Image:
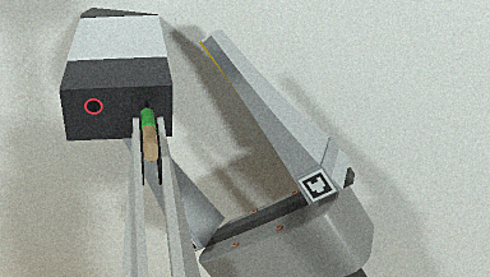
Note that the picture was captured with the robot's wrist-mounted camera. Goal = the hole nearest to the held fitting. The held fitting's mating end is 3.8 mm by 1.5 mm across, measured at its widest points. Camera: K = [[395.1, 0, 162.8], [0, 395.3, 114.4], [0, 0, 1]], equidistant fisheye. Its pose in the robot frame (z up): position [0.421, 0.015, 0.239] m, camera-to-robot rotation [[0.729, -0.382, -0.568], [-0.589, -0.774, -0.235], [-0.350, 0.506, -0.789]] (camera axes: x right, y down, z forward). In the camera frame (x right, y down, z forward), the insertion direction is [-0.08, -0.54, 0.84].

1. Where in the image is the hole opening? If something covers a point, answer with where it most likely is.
(146, 104)

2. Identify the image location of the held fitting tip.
(146, 110)

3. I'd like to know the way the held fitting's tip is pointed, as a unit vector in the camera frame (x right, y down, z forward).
[-0.09, -0.40, 0.91]

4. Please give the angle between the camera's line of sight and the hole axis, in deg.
31°

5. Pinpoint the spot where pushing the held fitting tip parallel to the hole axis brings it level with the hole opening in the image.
(146, 109)

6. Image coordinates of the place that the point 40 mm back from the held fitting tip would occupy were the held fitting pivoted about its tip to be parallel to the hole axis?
(151, 166)

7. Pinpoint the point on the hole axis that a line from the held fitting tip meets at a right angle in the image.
(146, 104)

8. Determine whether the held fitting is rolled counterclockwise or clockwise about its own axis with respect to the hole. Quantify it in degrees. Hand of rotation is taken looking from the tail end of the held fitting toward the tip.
Hard to tell from this view: somewhere between 8° clockwise and 35° counterclockwise. I'd look again from closer, or from another side.

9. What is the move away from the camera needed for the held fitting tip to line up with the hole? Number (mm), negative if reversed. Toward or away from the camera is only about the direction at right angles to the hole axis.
-3

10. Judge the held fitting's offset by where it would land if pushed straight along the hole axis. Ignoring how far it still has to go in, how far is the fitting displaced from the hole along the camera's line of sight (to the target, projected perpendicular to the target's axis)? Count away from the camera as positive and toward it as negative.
+3 mm

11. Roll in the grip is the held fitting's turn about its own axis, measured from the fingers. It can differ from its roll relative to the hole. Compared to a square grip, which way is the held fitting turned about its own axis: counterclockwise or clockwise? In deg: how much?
Hard to tell from this view: probably between 27° clockwise and 16° counterclockwise. A closer look or another angle would help.

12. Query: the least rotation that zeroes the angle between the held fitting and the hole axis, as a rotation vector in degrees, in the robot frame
[6, -5, -4]

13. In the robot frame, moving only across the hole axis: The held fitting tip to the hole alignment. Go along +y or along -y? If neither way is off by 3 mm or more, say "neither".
neither

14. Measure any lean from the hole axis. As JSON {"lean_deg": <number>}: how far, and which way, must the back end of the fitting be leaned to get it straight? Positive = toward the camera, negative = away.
{"lean_deg": -9}

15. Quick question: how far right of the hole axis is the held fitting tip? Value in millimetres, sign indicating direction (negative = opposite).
0

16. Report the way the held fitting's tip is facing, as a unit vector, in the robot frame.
[-0.43, 0.15, -0.89]
